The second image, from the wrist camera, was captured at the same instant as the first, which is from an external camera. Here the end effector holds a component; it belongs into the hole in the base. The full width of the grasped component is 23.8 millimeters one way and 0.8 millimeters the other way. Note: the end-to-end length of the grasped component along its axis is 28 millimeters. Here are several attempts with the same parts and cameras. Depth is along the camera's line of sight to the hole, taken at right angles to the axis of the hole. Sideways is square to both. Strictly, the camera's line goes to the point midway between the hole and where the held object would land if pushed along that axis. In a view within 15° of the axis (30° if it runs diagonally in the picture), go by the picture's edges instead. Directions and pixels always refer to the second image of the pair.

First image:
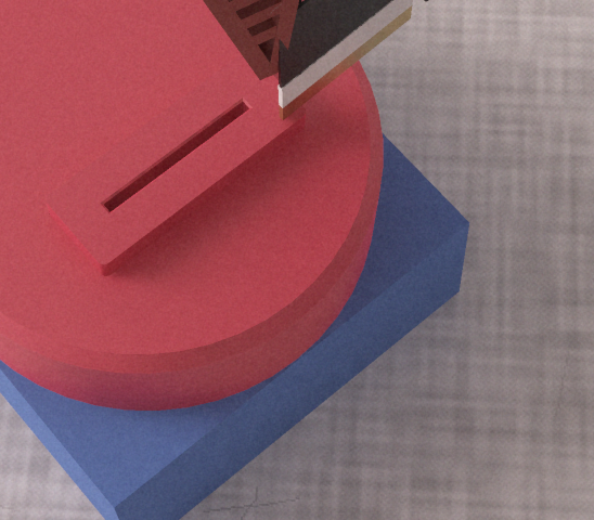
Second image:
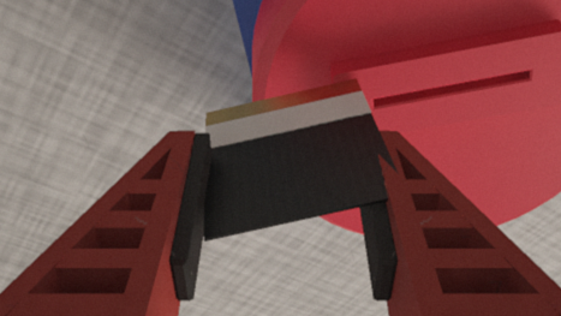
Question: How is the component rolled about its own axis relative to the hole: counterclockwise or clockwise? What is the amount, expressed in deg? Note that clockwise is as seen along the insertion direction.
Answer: Counterclockwise, 1 deg
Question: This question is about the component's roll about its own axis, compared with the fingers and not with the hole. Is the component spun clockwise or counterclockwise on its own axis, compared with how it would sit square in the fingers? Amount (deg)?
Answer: Counterclockwise, 11 deg
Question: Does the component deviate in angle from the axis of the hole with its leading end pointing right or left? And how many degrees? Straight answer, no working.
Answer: Left, 3 deg
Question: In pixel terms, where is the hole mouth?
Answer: [451, 89]

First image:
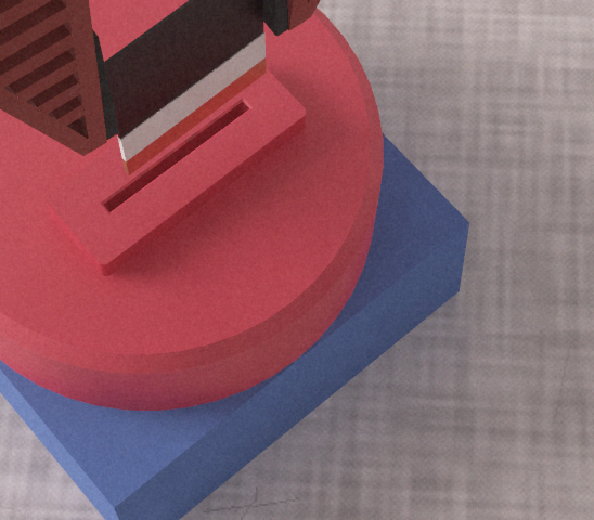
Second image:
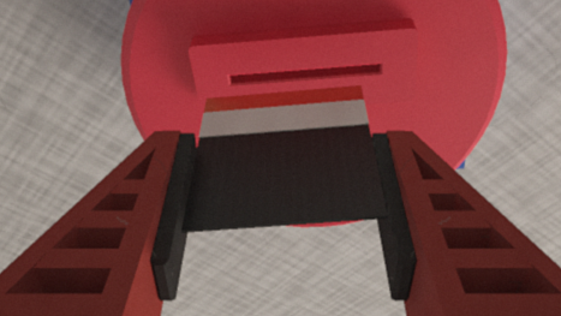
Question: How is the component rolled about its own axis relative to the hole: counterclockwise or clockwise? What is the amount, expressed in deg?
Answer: 0 deg
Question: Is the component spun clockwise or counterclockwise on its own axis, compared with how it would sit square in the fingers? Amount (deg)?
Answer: Counterclockwise, 6 deg
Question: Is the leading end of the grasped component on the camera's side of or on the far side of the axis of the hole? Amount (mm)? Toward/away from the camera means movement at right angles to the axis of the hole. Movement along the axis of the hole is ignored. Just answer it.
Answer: Camera's side, 0.2 mm
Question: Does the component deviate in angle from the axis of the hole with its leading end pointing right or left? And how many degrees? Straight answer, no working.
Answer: Left, 1 deg
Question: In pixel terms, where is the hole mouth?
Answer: [304, 74]

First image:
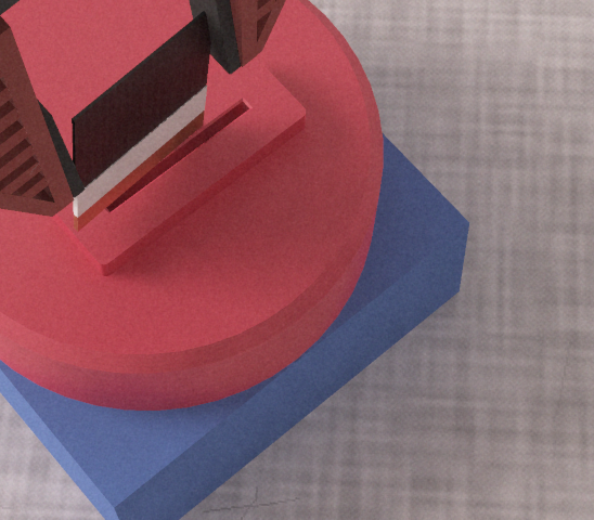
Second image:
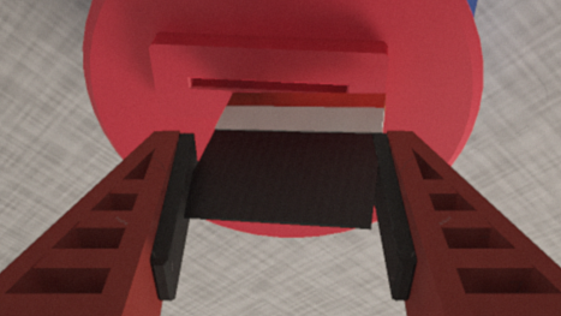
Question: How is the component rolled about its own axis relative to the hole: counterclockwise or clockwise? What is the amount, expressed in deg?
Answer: Counterclockwise, 7 deg
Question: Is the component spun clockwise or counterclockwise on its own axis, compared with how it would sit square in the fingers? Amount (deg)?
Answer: Counterclockwise, 7 deg
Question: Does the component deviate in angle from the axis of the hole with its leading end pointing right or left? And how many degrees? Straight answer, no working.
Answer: Right, 6 deg
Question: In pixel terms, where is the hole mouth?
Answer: [267, 86]

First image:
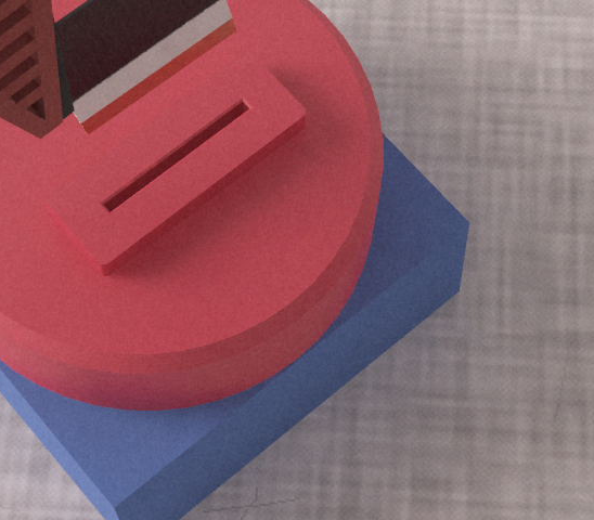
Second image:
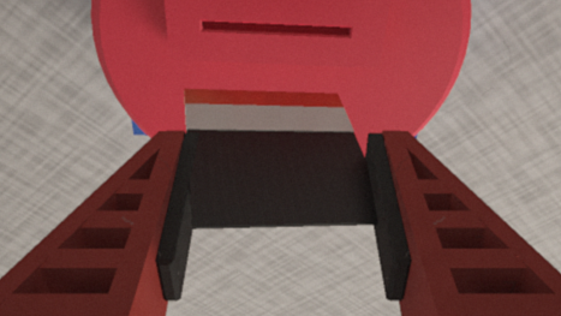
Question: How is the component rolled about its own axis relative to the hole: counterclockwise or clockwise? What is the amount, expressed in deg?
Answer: Clockwise, 6 deg
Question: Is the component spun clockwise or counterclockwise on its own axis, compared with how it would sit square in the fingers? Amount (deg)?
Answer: Clockwise, 8 deg
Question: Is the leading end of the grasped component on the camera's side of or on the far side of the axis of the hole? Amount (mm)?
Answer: Far side, 4.7 mm
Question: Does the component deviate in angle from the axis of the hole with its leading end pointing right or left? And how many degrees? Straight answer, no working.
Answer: Left, 10 deg
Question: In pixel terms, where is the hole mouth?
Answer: [276, 29]

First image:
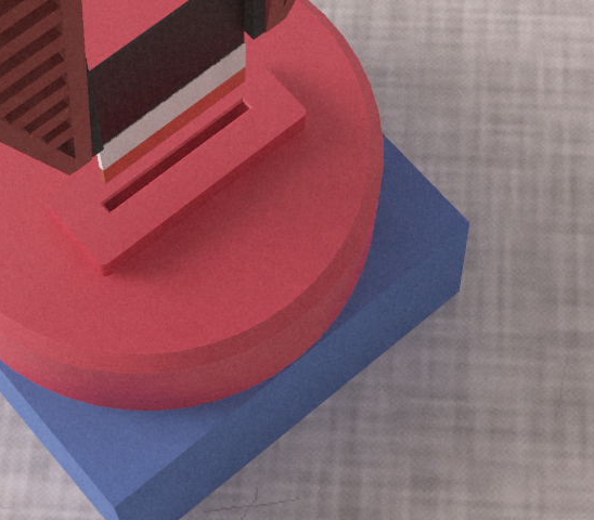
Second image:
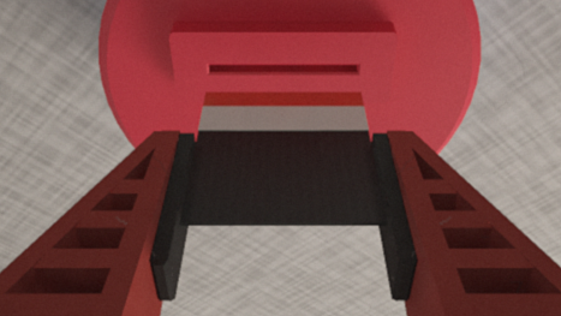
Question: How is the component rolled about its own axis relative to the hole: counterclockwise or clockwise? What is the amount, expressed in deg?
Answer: 0 deg
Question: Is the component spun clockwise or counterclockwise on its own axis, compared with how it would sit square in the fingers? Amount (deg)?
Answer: 0 deg
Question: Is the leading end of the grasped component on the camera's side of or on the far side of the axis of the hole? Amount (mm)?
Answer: 0.0 mm
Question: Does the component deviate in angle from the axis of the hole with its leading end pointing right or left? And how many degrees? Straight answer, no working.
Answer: 0 deg
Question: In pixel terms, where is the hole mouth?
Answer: [283, 69]
